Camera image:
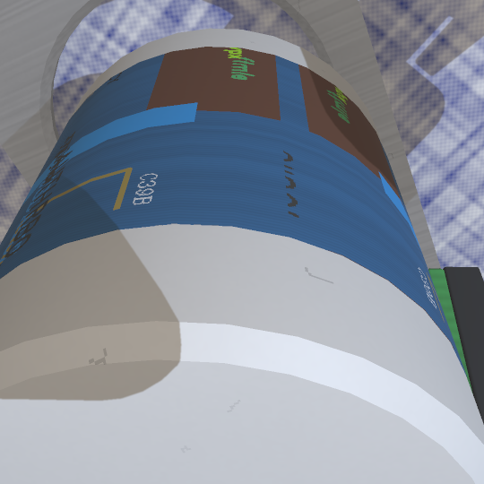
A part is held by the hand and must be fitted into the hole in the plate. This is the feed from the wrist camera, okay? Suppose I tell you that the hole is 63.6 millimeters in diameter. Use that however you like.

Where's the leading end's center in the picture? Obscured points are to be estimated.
(221, 183)
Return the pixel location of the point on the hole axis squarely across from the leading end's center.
(186, 181)
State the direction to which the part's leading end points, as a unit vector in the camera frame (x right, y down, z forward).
[0.05, -0.57, 0.82]
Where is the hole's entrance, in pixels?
(190, 124)
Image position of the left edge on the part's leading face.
(75, 176)
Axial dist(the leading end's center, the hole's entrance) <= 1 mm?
No
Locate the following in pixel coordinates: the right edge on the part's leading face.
(369, 191)
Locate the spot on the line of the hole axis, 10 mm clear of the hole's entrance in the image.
(188, 144)
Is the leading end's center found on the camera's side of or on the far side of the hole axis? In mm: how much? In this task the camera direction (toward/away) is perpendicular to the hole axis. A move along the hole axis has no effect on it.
Far side, 0.4 mm
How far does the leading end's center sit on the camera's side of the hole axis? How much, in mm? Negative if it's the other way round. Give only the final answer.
-0.4
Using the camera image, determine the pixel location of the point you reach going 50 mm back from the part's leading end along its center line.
(206, 377)
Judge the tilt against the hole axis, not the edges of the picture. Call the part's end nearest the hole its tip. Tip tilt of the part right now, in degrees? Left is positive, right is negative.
-3°
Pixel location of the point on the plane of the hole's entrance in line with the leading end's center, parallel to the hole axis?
(220, 126)
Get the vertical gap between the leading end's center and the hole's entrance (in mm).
26.1 mm
